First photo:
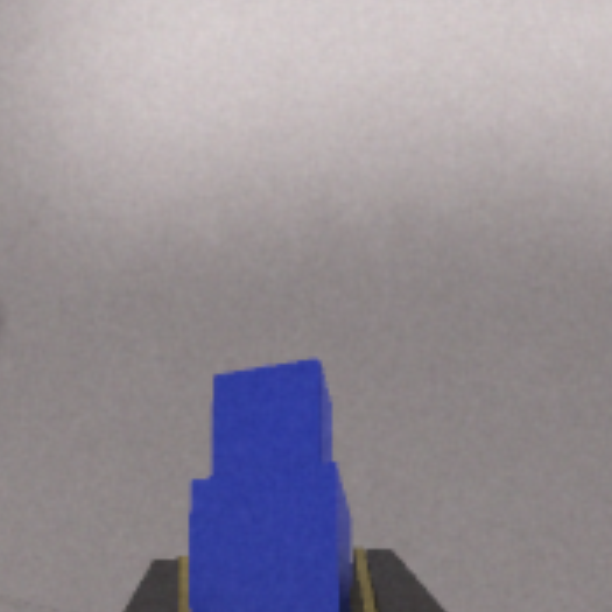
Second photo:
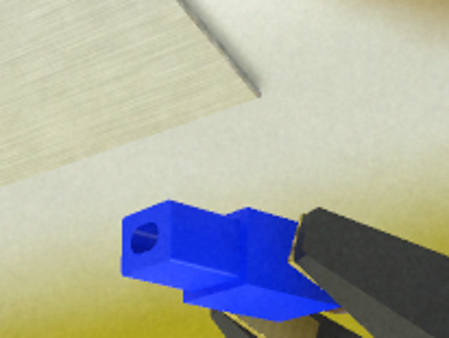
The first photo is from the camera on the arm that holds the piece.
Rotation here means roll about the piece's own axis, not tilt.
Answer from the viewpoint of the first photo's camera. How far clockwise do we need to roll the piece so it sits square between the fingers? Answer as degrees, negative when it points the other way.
+13
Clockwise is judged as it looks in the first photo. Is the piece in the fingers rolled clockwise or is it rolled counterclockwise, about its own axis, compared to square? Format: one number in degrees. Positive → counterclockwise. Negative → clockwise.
+13
